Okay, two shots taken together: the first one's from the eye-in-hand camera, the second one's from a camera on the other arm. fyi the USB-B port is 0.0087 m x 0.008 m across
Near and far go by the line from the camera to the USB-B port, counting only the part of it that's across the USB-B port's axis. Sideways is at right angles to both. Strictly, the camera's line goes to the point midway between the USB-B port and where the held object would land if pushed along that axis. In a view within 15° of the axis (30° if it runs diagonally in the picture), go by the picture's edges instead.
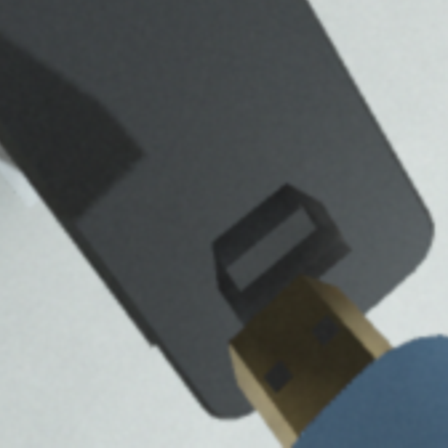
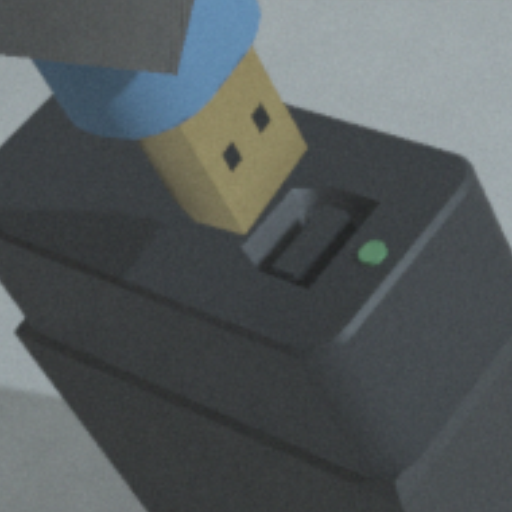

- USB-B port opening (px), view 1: (276, 253)
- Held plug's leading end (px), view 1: (293, 339)
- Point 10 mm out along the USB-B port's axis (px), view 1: (341, 318)
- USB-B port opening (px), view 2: (305, 231)
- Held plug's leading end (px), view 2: (237, 182)
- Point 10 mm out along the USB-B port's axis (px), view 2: (251, 135)
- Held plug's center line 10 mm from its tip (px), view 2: (179, 83)
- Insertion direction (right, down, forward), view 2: [0.29, 0.72, 0.63]
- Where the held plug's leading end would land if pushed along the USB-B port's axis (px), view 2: (282, 260)
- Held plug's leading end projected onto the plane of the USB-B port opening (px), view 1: (242, 283)
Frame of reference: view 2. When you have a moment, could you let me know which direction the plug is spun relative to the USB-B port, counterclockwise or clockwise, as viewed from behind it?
Counterclockwise
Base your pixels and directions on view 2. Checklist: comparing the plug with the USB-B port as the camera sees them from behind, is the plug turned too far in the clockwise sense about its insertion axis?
No
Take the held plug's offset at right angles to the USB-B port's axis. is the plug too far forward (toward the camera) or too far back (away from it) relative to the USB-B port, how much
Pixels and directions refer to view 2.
too far forward, 1.5 mm
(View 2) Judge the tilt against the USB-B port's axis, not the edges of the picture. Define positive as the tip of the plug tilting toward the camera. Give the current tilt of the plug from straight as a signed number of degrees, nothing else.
-2.9
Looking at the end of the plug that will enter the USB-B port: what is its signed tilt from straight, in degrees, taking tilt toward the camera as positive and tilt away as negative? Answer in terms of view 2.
-2.9°
